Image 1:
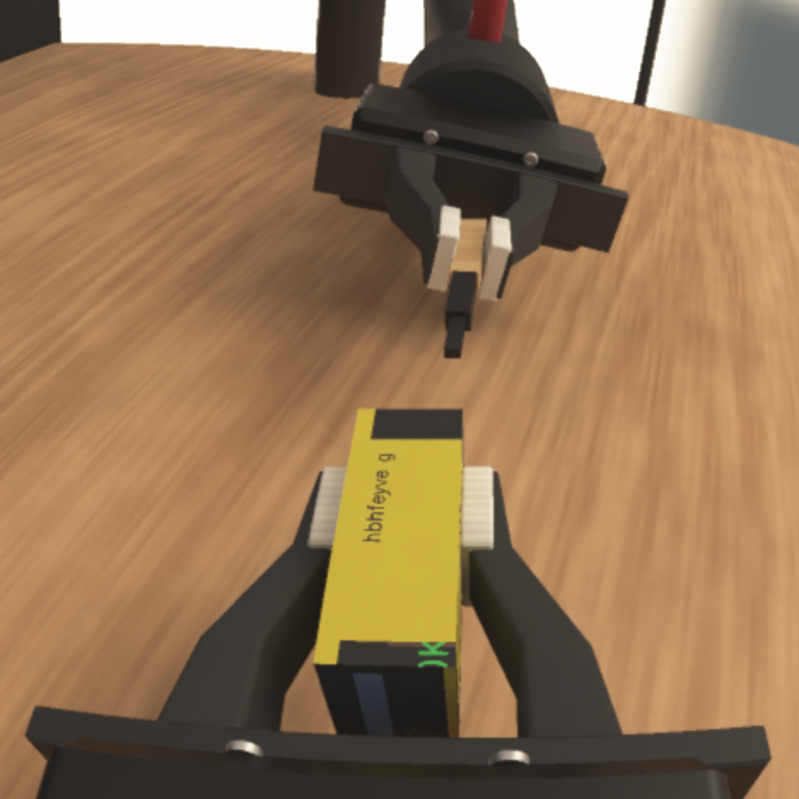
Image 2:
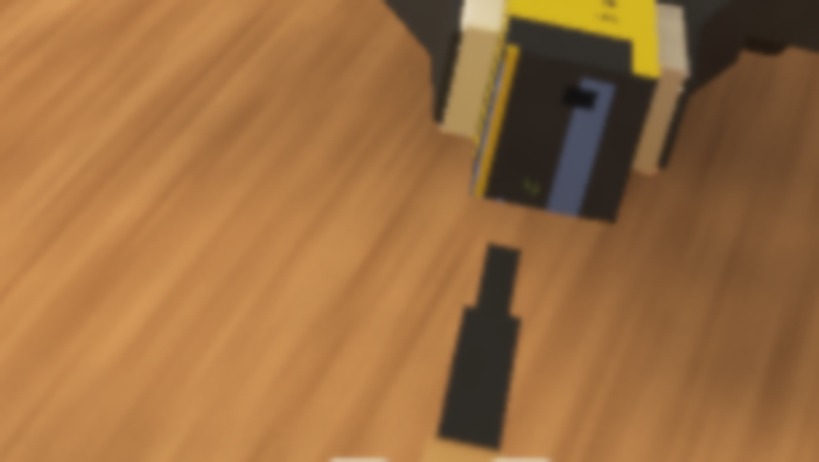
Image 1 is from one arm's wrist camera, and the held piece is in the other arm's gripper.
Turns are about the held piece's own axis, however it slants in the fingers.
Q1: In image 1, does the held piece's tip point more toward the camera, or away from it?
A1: Toward
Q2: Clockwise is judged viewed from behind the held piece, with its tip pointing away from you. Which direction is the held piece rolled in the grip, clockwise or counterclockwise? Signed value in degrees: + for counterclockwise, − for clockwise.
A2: -13.3
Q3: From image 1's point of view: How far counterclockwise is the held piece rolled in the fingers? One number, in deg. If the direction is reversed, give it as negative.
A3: 13.3
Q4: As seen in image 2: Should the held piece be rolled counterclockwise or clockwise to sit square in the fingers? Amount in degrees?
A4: Counterclockwise, 13.3 degrees
